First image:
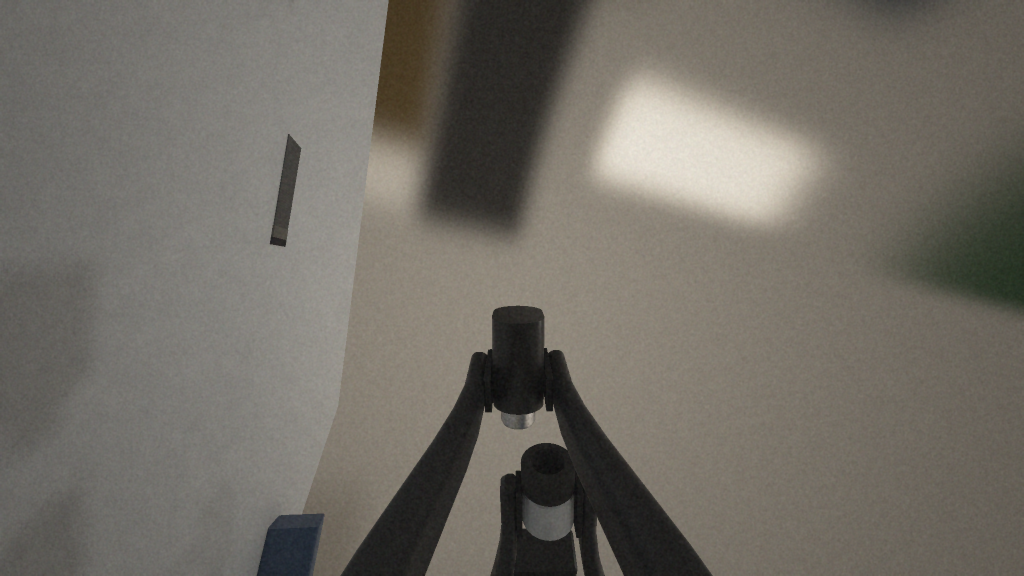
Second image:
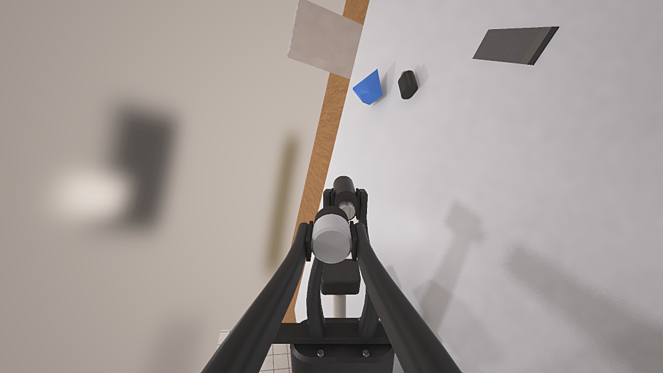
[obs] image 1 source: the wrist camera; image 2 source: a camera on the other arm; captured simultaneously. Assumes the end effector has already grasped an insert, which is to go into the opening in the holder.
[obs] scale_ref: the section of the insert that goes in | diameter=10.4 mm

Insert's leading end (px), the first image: (518, 420)
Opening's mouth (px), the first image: (547, 461)
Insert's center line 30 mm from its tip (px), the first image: (518, 324)
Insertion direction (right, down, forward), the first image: [0.03, 0.96, 0.28]
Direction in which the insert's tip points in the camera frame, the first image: [0.01, 0.99, 0.16]
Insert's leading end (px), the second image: (346, 213)
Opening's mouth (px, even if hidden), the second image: (331, 221)
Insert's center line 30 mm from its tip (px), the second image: (343, 191)
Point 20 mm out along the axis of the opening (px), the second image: (331, 206)
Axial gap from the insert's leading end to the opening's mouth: 18.1 mm
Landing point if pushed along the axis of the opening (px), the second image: (349, 227)
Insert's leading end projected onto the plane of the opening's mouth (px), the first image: (519, 469)
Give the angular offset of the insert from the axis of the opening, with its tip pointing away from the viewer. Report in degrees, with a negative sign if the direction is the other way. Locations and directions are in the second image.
7
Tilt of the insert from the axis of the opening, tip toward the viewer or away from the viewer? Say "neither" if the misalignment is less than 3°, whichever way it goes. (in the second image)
Away
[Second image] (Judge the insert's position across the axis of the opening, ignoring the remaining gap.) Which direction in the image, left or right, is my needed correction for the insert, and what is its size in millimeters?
Left, 8.9 mm
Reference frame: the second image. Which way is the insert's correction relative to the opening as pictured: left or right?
Left
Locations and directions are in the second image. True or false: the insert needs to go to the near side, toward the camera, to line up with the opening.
True
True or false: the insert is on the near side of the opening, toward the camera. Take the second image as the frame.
False
